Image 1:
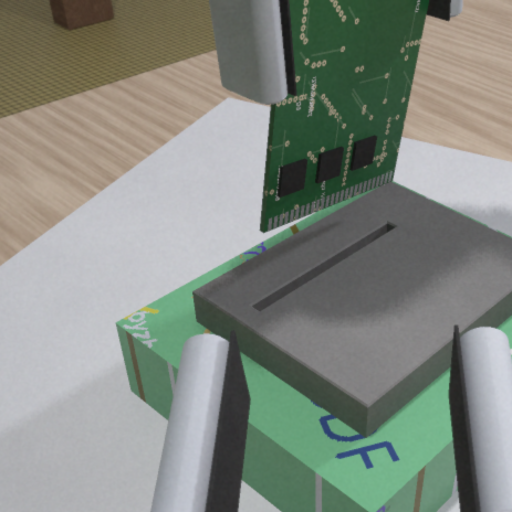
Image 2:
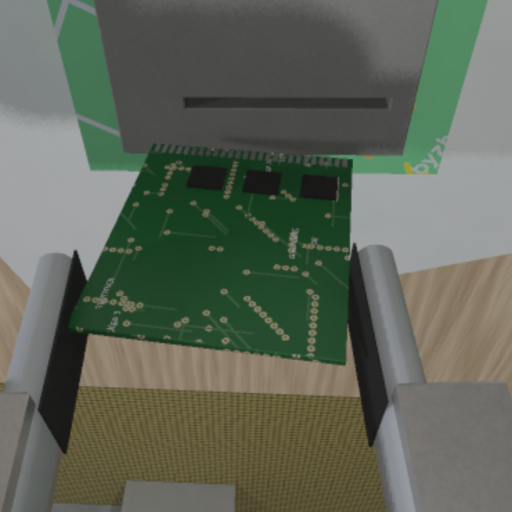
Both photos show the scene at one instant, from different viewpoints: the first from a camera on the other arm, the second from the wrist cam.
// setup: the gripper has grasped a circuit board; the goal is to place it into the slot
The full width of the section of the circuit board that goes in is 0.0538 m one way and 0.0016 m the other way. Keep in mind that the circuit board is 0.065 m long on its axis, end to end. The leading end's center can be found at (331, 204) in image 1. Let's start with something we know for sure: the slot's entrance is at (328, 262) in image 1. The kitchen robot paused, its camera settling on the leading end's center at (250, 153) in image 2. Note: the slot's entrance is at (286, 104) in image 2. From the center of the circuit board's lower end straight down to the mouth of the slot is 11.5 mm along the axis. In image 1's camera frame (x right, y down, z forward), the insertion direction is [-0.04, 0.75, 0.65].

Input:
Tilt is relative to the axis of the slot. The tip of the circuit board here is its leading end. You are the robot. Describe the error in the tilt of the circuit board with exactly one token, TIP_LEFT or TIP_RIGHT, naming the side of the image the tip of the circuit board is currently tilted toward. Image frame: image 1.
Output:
TIP_LEFT
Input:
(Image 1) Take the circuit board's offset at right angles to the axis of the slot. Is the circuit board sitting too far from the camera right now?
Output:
Yes
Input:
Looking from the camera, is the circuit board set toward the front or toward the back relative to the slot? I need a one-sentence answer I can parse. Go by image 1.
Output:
It is set toward the back.
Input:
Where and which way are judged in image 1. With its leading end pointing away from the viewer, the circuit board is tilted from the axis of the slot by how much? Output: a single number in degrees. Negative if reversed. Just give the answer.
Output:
-3
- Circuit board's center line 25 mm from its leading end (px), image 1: (343, 121)
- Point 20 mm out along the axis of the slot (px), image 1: (329, 201)
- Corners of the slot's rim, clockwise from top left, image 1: (251, 304), (387, 222), (395, 226), (259, 310)
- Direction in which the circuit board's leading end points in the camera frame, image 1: [-0.16, 0.78, 0.61]
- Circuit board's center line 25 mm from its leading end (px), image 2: (235, 212)
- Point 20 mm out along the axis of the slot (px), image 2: (288, 149)
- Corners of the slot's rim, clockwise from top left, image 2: (184, 98), (390, 99), (388, 109), (185, 108)
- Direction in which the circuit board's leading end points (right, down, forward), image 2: [0.16, -0.68, 0.72]
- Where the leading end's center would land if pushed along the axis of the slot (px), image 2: (251, 128)
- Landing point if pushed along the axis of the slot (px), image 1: (331, 238)
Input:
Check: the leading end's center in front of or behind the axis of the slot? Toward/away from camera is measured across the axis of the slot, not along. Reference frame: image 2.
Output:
Behind
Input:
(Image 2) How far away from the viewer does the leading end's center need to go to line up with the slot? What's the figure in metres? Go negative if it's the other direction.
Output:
-0.0077
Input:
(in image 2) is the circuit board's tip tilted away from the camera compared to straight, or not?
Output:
yes
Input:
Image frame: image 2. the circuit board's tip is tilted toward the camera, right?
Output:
no
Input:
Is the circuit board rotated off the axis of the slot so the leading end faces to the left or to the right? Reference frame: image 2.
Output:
Right
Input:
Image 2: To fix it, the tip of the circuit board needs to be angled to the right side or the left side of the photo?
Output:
It needs to be angled to the left side.
